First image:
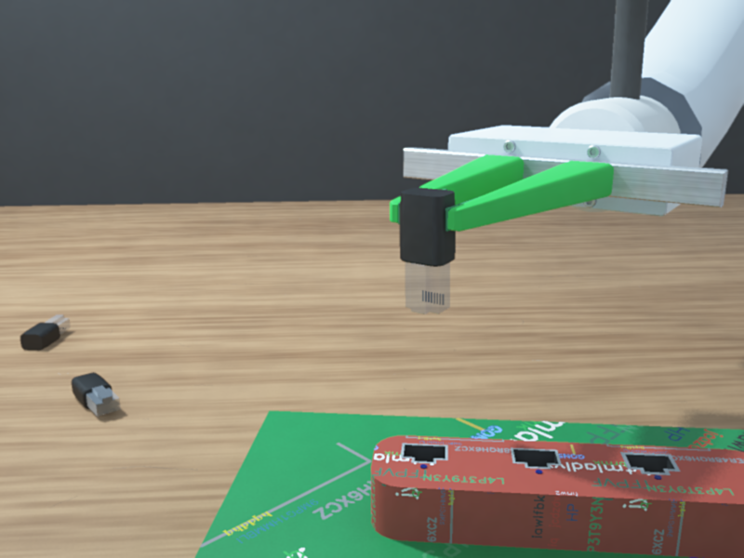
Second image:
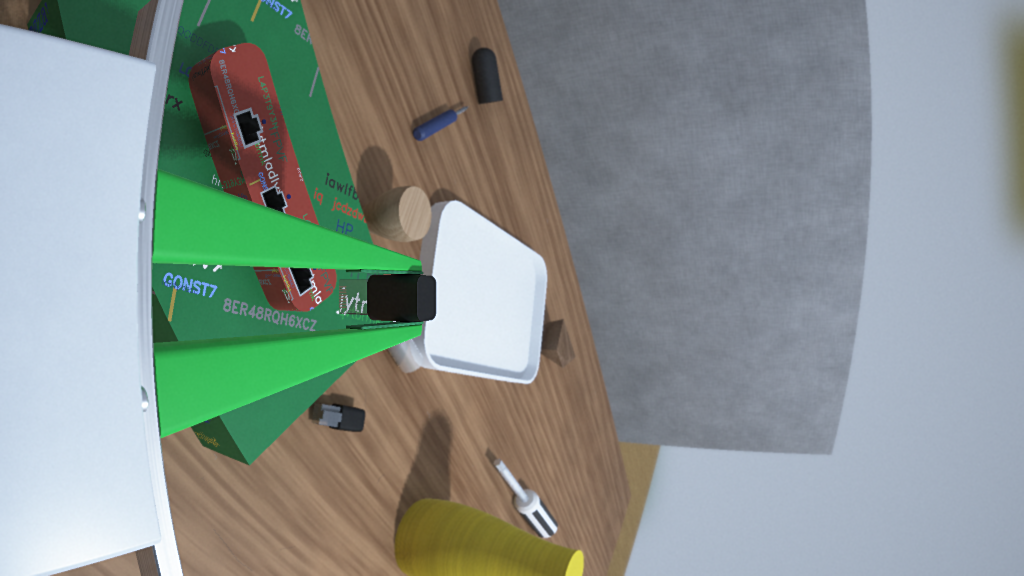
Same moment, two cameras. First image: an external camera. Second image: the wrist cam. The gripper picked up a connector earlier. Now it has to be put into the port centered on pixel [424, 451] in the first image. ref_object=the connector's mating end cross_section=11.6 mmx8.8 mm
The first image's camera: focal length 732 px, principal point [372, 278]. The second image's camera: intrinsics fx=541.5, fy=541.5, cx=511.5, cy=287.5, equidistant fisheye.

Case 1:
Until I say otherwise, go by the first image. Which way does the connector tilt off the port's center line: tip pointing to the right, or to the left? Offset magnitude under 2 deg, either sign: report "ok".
ok

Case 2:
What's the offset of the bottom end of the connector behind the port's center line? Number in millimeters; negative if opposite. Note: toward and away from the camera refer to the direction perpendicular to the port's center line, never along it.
+15.4

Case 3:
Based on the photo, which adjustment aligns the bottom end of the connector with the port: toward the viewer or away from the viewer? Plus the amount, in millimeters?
15.4 mm toward

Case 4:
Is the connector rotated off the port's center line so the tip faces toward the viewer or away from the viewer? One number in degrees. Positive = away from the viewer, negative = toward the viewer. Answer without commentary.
+1.0

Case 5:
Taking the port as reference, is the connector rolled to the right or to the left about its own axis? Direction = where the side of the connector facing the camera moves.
Left

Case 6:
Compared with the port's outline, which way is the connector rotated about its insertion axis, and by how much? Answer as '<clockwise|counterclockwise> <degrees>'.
clockwise 28.5

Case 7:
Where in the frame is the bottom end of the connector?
[427, 307]

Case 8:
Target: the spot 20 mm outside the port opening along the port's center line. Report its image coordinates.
[425, 389]

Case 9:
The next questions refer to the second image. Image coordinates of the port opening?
[300, 277]

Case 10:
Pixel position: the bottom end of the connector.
[344, 296]

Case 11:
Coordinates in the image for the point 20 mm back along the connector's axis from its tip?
[388, 297]

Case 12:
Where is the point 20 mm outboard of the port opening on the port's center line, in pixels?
[333, 276]

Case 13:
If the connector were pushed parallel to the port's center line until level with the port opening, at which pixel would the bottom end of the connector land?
[275, 295]

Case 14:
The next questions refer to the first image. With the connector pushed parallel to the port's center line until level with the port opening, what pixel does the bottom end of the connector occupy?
[425, 426]

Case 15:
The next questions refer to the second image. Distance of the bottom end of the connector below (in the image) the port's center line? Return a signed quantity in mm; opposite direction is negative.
+7.4

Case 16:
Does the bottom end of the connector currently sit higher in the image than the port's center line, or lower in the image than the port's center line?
Lower

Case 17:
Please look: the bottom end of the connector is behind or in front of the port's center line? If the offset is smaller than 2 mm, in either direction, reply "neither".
In front

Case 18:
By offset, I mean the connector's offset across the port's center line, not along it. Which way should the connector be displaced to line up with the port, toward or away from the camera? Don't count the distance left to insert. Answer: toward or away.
away
